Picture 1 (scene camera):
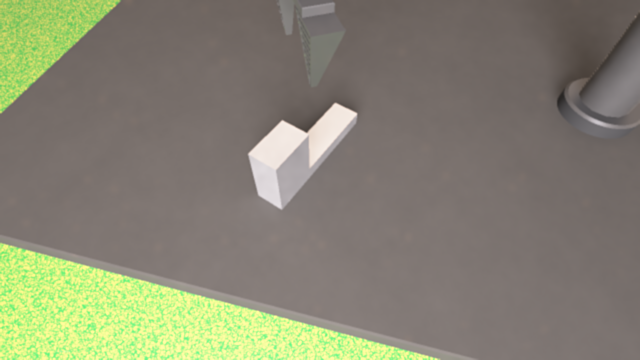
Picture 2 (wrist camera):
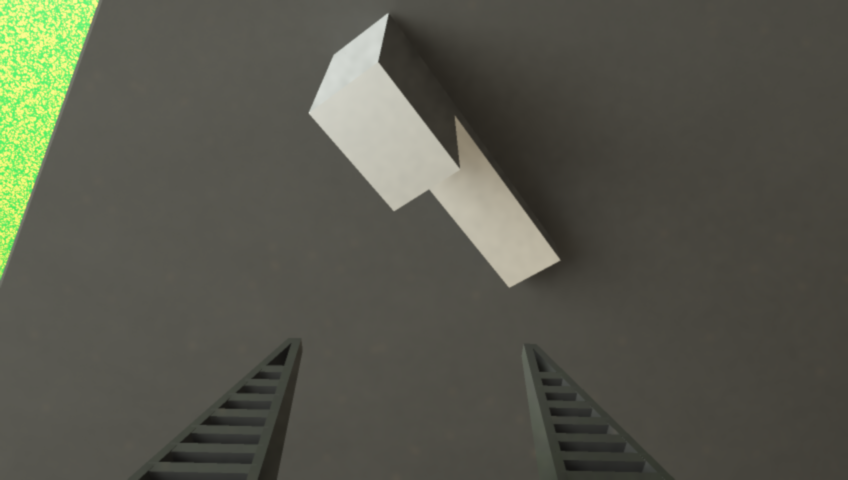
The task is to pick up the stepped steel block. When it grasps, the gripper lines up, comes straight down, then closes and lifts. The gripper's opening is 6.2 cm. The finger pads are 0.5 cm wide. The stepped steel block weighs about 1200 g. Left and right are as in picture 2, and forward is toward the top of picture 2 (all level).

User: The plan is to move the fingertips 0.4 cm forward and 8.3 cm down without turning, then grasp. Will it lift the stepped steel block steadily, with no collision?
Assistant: No.
